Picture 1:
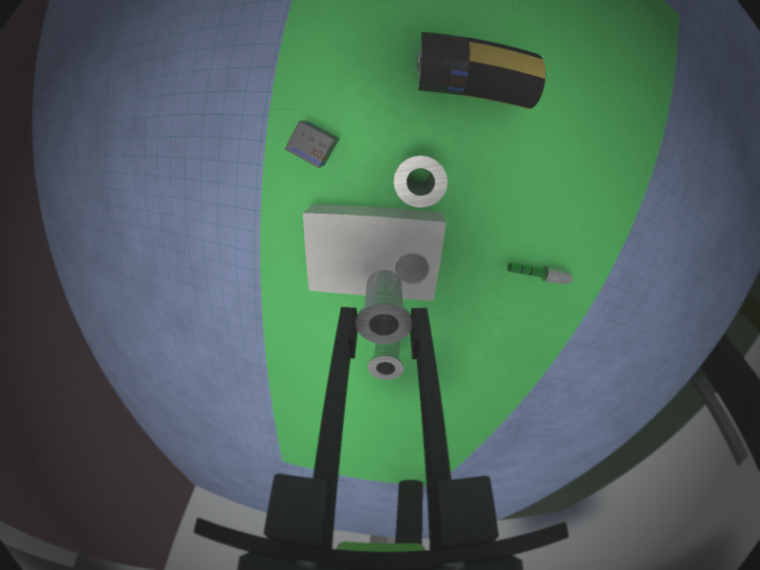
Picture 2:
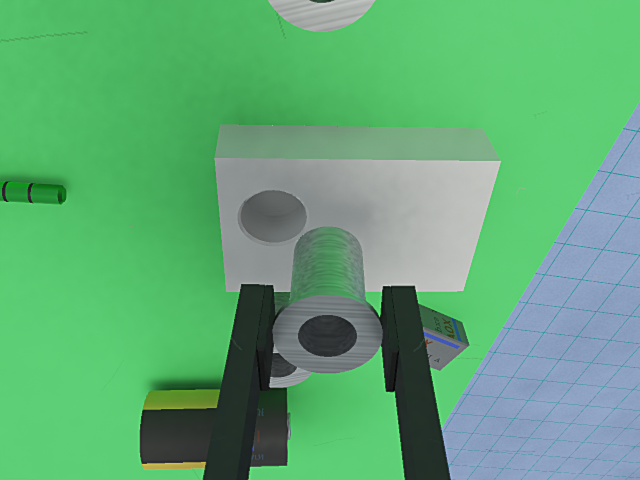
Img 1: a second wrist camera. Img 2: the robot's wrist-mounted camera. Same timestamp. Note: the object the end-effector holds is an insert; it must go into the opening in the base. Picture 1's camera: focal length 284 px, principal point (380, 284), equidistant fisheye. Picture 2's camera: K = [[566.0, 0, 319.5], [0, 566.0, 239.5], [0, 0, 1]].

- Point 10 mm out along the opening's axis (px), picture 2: (273, 240)
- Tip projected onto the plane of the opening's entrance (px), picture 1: (386, 269)
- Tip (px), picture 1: (384, 284)
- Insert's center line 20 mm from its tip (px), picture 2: (327, 302)
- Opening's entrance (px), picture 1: (411, 269)
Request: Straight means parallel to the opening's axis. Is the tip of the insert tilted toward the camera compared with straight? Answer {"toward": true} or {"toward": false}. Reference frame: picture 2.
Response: {"toward": false}
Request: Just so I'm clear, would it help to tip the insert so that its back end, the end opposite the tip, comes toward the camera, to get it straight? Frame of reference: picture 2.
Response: No
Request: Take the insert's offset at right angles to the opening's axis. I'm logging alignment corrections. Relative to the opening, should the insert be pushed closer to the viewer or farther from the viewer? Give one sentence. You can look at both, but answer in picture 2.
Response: It should be pushed farther from the viewer.
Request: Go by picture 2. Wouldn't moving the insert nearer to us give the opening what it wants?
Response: No
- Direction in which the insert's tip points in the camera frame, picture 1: [0.02, -0.58, 0.81]
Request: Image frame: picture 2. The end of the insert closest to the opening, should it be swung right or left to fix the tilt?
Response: It should be swung left.
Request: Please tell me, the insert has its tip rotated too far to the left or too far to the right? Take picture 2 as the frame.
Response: Too far to the right.
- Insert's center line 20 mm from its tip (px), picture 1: (384, 308)
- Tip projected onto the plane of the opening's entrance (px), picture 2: (324, 215)
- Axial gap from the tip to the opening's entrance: 18 mm
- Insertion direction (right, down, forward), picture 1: [0.08, -0.52, 0.85]
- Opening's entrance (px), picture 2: (273, 219)
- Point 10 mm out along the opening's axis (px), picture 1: (412, 277)
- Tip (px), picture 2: (328, 254)
